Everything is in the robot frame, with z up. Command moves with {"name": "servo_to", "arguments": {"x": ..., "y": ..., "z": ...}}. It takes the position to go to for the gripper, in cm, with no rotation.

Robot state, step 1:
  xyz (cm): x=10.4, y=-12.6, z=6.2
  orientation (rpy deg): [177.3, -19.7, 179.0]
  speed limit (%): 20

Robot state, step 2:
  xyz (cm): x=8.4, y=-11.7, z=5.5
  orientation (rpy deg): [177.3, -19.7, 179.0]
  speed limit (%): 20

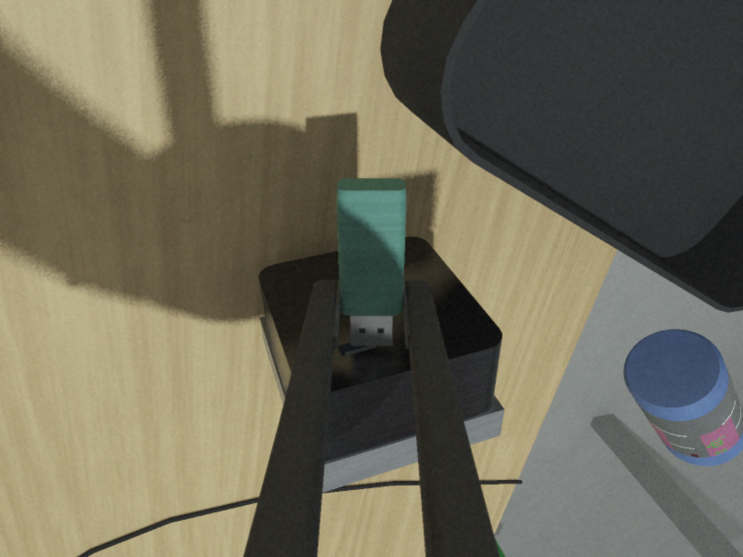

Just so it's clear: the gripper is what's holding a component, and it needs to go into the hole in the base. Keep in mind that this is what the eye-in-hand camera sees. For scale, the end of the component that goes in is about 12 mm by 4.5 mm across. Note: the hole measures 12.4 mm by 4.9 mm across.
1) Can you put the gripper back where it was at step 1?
{"name": "servo_to", "arguments": {"x": 10.4, "y": -12.6, "z": 6.2}}
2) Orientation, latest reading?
[177.3, -19.7, 179.0]
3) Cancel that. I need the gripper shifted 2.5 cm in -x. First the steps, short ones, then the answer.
Now at x=8.4, y=-11.7, z=5.5
Move by x=-2.5, y=0.0, z=0.0
x: 8.4 - 2.5 = 5.9
y: -11.7 + 0.0 = -11.7
z: 5.5 + 0.0 = 5.5
Answer: {"name": "servo_to", "arguments": {"x": 5.9, "y": -11.7, "z": 5.5}}
